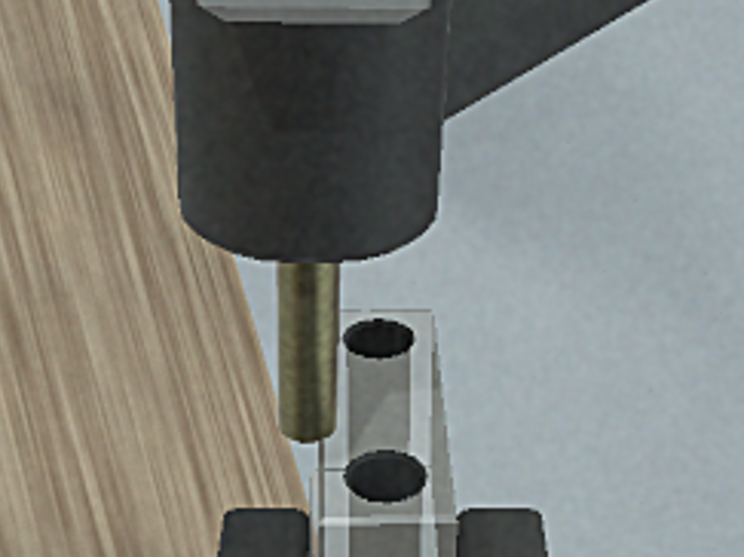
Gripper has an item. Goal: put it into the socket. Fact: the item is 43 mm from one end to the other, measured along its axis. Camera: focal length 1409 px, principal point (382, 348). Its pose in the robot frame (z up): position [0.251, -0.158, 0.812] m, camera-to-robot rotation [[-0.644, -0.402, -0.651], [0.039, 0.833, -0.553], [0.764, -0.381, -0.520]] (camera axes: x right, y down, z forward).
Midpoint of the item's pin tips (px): (304, 359)
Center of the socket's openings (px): (381, 402)
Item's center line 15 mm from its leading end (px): (305, 191)
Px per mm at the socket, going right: 12.3
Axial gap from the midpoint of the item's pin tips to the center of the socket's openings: 3.8 mm
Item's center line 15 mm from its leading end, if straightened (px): (298, 192)
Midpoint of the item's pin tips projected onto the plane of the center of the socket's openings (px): (306, 398)
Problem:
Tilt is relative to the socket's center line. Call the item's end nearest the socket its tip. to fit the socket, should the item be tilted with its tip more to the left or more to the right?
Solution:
right
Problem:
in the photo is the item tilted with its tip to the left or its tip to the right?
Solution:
left
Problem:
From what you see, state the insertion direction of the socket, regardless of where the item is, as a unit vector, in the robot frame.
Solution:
[-0.70, 0.39, -0.61]
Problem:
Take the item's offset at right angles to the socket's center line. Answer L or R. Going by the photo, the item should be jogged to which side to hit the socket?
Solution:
R
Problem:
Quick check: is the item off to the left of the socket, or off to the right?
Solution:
It's off to the left.
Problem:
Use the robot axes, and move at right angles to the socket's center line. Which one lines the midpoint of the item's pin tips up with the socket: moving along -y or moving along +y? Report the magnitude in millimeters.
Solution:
+y, 0.7 mm
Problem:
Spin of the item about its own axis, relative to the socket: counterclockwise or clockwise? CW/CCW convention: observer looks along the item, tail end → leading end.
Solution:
Counterclockwise
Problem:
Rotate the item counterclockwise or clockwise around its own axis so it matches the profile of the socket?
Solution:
Clockwise
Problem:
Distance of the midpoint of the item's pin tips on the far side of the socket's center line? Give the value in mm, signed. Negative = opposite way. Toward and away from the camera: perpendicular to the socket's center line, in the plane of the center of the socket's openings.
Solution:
+0.7
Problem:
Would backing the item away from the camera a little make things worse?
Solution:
Yes
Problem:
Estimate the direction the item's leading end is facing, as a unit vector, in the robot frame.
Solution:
[-0.67, 0.39, -0.63]
